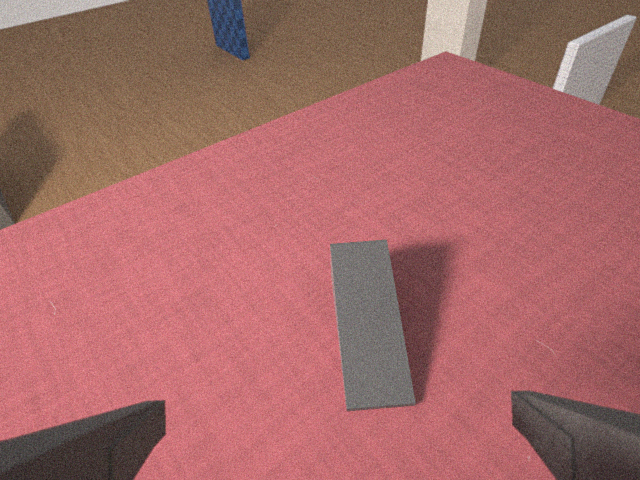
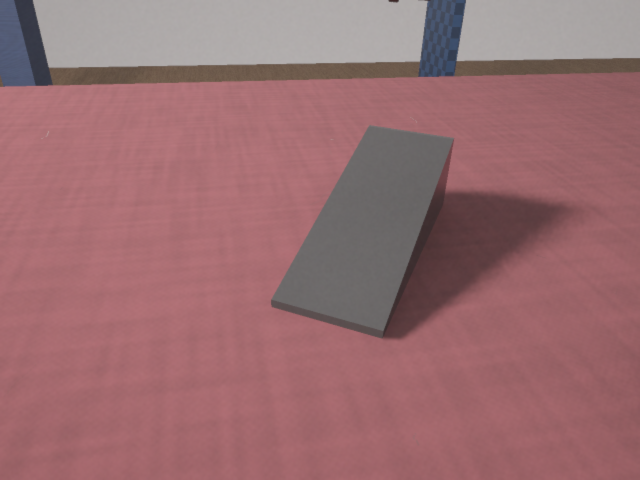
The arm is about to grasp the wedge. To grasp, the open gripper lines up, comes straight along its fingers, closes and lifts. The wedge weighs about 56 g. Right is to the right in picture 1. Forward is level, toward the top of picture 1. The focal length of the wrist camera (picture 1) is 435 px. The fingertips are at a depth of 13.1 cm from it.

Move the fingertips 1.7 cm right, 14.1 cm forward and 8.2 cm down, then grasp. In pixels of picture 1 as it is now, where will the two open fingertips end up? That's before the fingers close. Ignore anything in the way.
[280, 261] and [437, 255]

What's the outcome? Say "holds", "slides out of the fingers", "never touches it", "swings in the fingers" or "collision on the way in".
holds

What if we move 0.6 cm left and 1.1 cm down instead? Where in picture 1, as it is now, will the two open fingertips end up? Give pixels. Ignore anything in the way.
[156, 431] and [481, 423]

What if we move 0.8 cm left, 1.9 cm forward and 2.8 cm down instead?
[178, 400] and [454, 393]

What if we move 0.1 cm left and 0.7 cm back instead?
[155, 441] and [515, 433]
